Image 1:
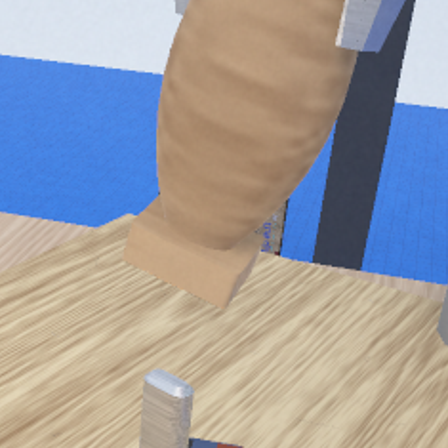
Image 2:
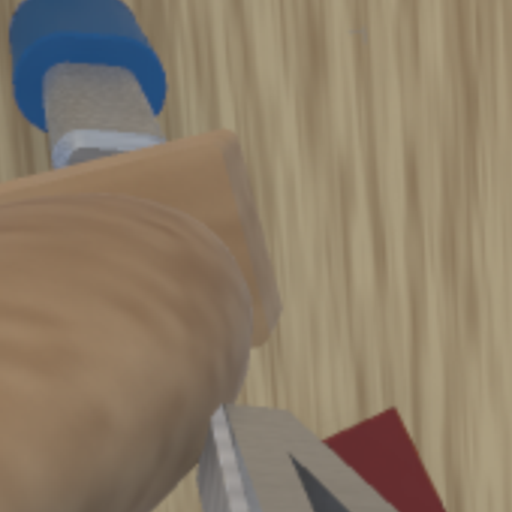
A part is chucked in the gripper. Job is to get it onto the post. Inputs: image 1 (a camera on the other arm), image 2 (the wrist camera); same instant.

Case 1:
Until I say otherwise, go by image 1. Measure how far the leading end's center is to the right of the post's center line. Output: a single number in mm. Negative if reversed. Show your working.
Leading end at (187, 266), post at (169, 377)
Gap along the axis ≈ 27.4 mm
Pushed straight on, it lands at (176, 374)
Its miss has a component of 6.8 px to the right
Scale that way ≈ 4.28 px/mm
Offset = 6.8 / 4.28 = 1.6 mm
=> 1.6
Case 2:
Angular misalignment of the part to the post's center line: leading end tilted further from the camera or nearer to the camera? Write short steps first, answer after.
If it were straight, the part would be seen about 67° from end-on
It's seen about 57° from end-on
Its tail end leans 67 - 57 = 10° nearer to the camera, so its leading end points further from the camera
=> Further
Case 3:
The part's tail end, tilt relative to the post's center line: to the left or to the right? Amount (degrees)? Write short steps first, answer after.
Leading end at (187, 266)
50 mm back along its center line: (266, 47)
If it were straight, that would be at (210, 23)
The difference has a component of 56.0 px to the right
At about 5.36 px/mm, that's 56.0 / 5.36 = 10.4 mm
Its tail end leans asin(10.4 / 50) = 12° that way, so its leading end points to the left
=> Right, 12°
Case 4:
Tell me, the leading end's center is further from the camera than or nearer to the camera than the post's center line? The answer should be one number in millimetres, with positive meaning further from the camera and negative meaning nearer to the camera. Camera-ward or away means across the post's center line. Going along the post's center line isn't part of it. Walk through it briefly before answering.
Image 1: leading end at (187, 266), post at (169, 377)
Image 2: leading end at (130, 251), post at (114, 164)
Let g be the gap along the axis, d the offset away from image 1's camera, and s the offset to the right in image 1
s ≈ 1.6 mm
In image 1 it looks 24.8 mm out along the axis: 0.87 g + 0.49 d = 24.8
In image 2 it looks 8.2 mm out along the axis: 0.22 g + 0.93 d + 0.29 s = 8.2
Solving: g = 27.5 mm, d = 1.8 mm
=> 1.8
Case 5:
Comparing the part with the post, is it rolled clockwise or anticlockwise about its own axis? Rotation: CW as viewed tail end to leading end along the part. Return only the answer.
Anticlockwise
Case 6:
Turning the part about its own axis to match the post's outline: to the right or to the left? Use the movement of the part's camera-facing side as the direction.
Left
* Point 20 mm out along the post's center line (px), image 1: (176, 299)
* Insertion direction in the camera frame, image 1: [-0.05, 0.86, 0.51]
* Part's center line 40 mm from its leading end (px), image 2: (16, 367)
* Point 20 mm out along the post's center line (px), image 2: (127, 207)
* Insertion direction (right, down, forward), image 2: [0.02, -0.24, 0.97]
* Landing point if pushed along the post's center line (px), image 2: (112, 187)
